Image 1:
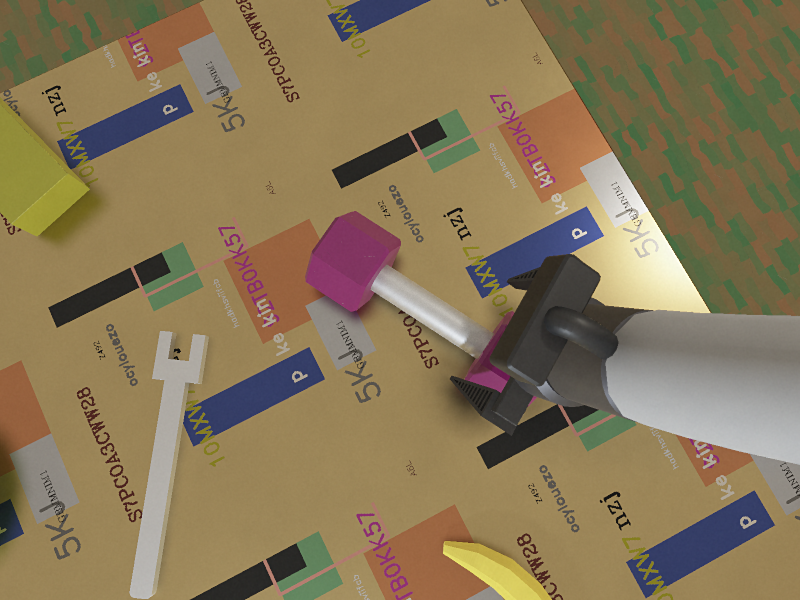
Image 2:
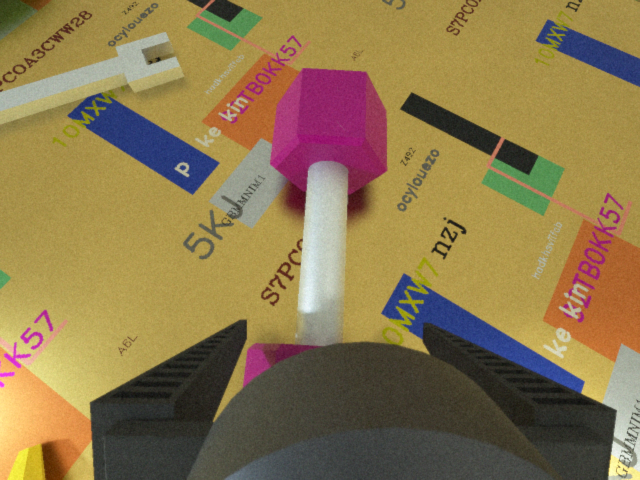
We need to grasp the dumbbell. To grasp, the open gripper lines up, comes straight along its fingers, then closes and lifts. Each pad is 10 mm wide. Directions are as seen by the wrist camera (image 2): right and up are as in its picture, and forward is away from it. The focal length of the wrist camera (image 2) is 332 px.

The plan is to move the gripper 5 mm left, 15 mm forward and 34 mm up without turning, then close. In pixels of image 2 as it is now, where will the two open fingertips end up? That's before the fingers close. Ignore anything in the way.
[244, 255] and [405, 258]

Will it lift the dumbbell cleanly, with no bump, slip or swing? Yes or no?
No

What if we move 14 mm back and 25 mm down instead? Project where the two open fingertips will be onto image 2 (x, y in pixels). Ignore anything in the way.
[239, 396] and [433, 399]

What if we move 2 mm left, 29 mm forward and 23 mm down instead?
[255, 356] and [404, 359]
